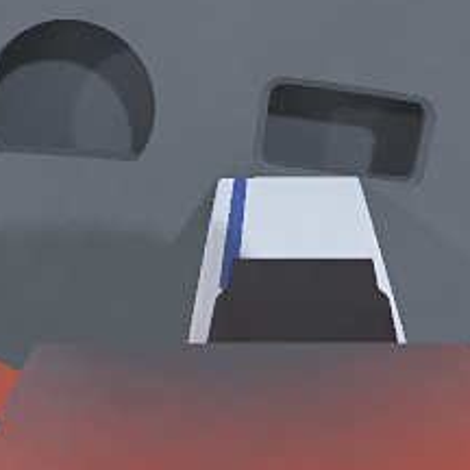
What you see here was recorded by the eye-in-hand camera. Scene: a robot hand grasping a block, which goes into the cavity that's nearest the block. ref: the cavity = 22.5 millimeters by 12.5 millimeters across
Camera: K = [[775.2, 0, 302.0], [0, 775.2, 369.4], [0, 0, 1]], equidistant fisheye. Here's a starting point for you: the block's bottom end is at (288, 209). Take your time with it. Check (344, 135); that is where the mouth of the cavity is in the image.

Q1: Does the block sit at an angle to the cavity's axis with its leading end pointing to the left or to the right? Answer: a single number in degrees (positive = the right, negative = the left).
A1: 0
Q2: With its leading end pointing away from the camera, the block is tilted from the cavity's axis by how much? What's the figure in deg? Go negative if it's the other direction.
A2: 0
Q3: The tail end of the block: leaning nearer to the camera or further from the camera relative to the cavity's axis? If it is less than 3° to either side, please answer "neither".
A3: neither
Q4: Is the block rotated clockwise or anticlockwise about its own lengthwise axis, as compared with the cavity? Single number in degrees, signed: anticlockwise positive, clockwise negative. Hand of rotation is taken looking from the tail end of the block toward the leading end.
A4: 8
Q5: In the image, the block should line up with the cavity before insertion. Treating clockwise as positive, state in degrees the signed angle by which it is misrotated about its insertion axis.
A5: -8°
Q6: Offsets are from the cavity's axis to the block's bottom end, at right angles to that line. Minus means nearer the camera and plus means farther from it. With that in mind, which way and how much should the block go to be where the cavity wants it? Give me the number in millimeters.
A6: -9.4 mm
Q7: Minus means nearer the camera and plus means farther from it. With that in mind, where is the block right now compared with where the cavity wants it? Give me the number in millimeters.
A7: +9.4 mm
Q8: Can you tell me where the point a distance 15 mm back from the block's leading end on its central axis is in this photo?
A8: (290, 252)
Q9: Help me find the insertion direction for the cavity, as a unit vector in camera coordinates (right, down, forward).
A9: [-0.03, -0.55, 0.83]
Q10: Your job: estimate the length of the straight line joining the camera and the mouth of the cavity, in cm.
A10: 11.1 cm
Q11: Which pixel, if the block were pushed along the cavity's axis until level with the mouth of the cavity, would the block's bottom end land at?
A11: (288, 206)
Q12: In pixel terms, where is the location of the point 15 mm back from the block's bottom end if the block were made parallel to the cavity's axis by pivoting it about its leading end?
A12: (290, 252)
